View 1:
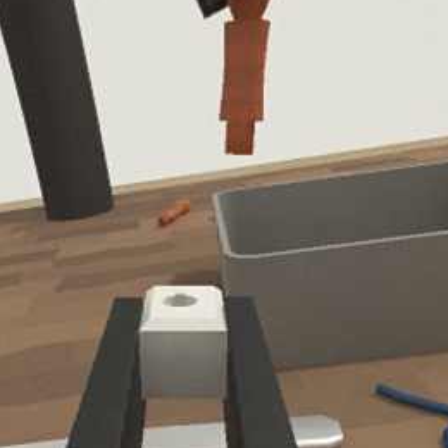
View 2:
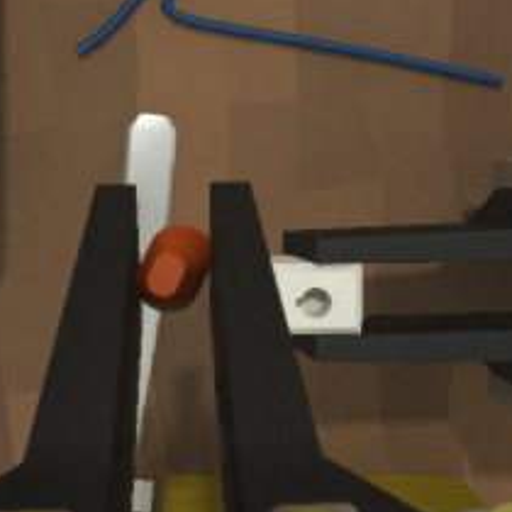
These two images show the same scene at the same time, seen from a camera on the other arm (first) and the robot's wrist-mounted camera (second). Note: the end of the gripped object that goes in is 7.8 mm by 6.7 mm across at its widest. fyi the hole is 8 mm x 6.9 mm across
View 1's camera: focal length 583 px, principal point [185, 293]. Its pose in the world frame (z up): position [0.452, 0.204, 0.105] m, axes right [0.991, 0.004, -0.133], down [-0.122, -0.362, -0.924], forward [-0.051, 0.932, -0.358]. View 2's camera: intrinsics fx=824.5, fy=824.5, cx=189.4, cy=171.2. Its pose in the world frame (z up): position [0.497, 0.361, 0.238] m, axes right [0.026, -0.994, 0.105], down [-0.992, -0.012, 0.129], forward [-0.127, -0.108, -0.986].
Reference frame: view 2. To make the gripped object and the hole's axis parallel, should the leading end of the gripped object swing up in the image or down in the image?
Up
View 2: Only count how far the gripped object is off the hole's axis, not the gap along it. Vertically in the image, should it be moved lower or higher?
Lower
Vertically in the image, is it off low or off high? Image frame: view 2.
High
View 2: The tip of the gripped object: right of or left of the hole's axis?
Left
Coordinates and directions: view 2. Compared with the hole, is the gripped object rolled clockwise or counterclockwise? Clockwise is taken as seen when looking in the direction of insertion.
Clockwise
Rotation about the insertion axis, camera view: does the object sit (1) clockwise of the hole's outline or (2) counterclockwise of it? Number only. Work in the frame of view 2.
1
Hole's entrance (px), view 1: [179, 300]
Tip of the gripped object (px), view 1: [238, 154]
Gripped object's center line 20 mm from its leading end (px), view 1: [244, 63]
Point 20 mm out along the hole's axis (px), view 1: [178, 200]
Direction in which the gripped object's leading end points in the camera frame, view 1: [-0.04, 0.98, 0.19]
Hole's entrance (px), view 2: [316, 303]
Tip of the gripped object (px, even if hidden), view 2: [193, 253]
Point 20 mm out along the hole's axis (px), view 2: [339, 319]
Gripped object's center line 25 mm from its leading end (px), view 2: [183, 261]
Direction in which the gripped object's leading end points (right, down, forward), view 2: [0.07, 0.05, 1.00]
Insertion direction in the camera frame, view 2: [-0.08, -0.01, 1.00]
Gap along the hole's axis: 24.9 mm
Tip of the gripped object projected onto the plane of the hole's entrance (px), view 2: [183, 241]
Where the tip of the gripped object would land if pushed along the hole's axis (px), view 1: [236, 257]
